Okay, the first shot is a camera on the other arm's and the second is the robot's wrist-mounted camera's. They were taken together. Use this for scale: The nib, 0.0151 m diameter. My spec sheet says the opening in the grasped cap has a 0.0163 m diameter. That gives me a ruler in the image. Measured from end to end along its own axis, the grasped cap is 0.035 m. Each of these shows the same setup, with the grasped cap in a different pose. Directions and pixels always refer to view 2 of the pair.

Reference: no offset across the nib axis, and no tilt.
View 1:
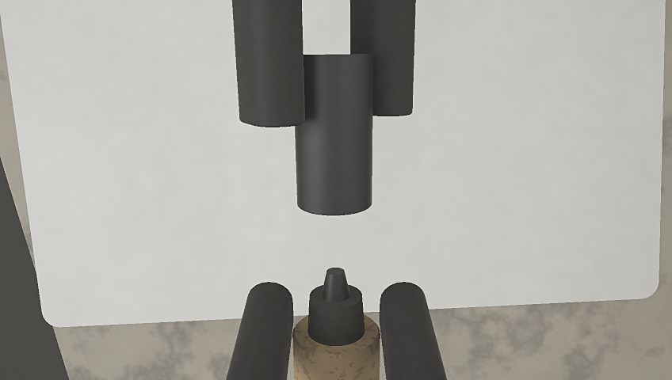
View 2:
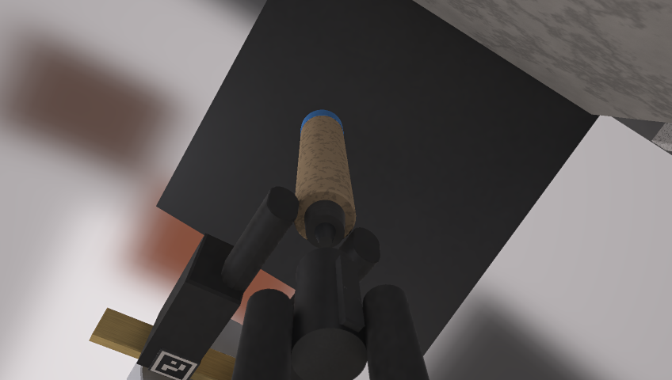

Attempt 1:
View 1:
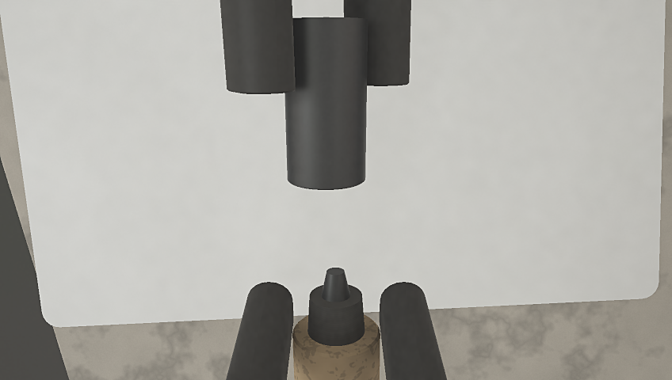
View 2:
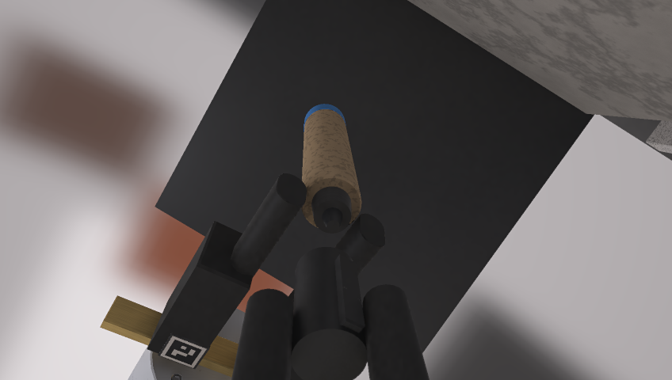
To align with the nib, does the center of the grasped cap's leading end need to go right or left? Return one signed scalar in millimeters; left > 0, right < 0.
-3.4

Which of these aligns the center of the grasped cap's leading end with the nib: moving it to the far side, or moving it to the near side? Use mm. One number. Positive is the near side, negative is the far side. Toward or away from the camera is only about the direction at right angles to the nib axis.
1.8

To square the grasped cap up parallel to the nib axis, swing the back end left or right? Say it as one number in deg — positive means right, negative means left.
0
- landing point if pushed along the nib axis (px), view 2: x=323, y=231
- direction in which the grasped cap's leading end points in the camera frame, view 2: [-0.05, -0.43, 0.90]
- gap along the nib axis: 25.0 mm

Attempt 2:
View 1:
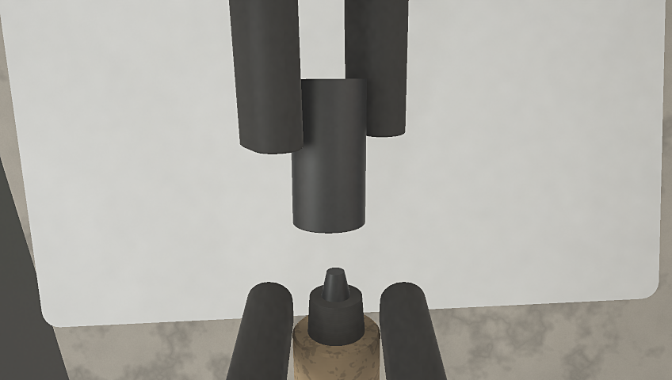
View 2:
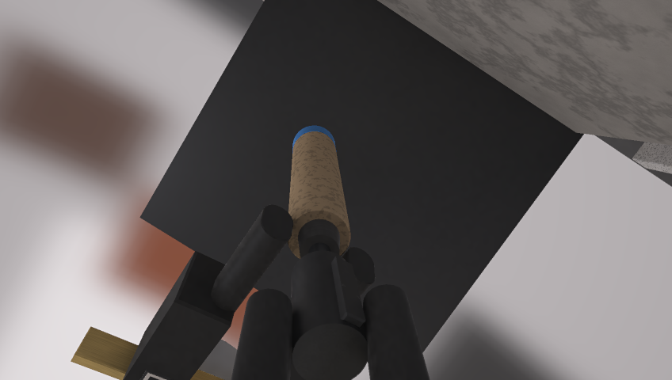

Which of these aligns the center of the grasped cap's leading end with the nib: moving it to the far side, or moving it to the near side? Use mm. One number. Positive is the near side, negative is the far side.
-2.7

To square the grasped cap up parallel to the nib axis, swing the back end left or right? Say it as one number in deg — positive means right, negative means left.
-2
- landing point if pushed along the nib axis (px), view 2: x=320, y=255
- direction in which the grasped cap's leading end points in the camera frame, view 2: [-0.09, -0.36, 0.93]
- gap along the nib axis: 12.2 mm

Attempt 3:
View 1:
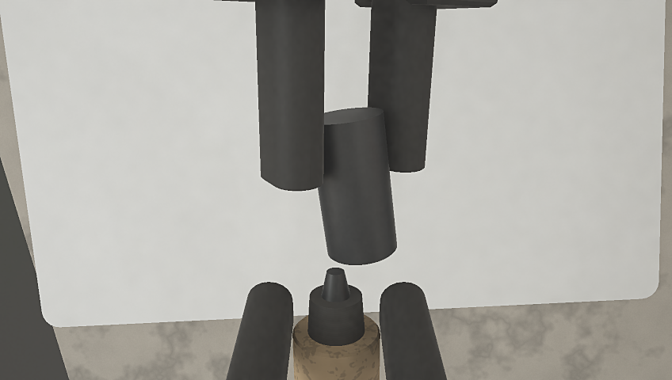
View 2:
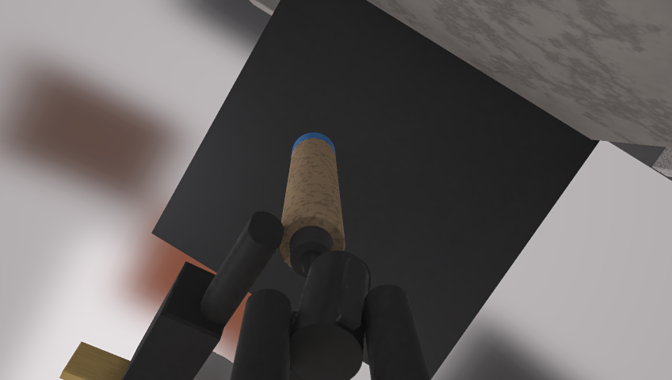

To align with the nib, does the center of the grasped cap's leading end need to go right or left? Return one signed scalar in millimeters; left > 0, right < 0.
8.4

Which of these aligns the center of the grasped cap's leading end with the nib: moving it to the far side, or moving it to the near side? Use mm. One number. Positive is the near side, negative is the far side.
-0.3

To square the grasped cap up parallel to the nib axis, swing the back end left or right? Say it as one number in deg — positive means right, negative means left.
8
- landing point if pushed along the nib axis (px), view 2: x=338, y=269
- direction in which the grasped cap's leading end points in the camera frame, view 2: [0.10, -0.36, 0.93]
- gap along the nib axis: 4.1 mm
